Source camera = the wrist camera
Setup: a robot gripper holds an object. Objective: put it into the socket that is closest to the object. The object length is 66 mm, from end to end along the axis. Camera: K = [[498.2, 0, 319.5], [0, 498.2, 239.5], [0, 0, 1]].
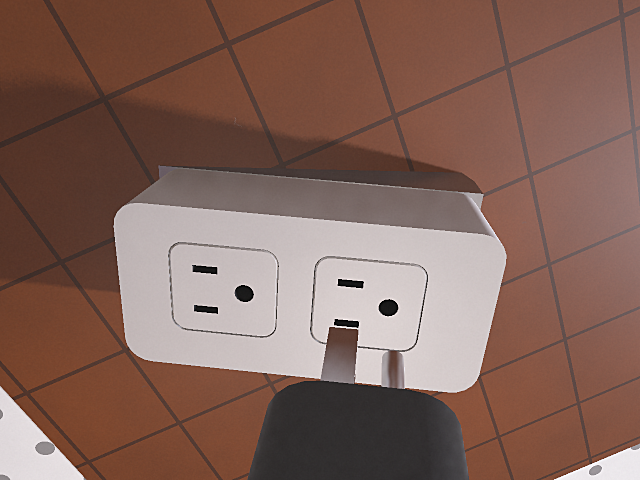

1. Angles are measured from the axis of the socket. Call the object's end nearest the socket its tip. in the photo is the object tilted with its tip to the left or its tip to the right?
right

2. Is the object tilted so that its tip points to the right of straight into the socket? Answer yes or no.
yes

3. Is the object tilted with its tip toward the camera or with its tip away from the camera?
It's tilted 5° with its tip toward the camera.

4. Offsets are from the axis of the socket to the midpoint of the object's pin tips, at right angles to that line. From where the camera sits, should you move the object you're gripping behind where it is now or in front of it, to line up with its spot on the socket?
Behind

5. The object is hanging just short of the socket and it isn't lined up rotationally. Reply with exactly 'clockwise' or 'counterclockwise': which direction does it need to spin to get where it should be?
clockwise
